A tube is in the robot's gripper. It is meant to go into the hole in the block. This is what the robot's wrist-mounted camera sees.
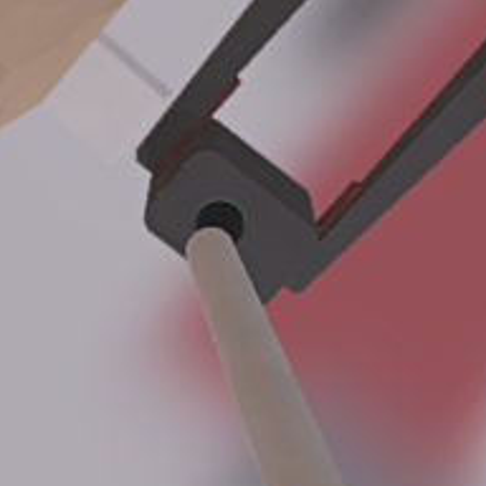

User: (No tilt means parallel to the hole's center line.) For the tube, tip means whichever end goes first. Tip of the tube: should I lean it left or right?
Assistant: Right.
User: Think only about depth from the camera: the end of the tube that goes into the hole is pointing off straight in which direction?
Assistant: Away from the camera
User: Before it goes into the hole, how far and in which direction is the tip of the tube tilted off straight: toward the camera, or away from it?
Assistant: 3° away from the camera
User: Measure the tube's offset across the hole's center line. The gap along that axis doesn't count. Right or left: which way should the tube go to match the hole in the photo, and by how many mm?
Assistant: Right, 2.2 mm
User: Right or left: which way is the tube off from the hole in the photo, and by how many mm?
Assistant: Left, 2.2 mm
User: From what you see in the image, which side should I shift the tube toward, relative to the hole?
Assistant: The right
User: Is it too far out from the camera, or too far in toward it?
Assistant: Too far in toward the camera, 2.9 mm.
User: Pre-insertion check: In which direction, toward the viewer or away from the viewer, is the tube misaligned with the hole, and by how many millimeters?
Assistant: Toward the viewer, 2.9 mm
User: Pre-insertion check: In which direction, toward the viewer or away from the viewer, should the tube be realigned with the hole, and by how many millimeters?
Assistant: Away from the viewer, 2.9 mm
